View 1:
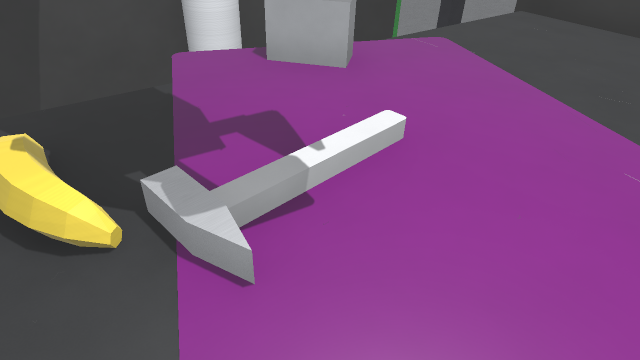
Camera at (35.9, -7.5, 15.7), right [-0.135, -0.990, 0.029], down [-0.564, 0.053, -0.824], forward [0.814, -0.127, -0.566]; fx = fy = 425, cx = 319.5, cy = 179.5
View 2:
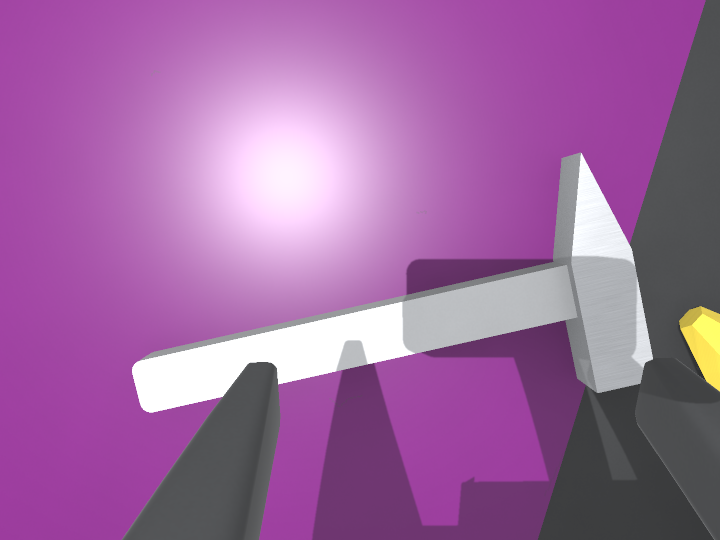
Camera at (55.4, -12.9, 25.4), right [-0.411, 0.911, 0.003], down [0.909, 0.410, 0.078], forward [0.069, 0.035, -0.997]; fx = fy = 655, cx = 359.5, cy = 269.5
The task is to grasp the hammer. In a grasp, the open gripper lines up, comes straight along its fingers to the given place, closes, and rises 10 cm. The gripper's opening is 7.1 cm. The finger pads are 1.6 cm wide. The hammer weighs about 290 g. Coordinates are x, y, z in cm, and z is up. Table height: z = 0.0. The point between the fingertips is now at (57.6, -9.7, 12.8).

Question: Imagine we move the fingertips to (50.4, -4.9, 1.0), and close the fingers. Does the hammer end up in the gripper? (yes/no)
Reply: yes

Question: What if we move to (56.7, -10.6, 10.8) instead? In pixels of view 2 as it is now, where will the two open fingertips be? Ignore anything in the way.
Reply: (272, 315) and (586, 312)

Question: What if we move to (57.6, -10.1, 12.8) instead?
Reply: (264, 386) and (625, 382)

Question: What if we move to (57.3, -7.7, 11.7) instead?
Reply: (380, 403) and (711, 400)

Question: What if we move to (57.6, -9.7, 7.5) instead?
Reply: (301, 342) and (557, 339)

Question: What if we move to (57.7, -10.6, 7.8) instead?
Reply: (270, 332) and (532, 330)

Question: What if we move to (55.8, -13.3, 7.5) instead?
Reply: (208, 230) and (468, 227)

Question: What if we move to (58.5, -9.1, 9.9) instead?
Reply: (301, 404) and (593, 400)
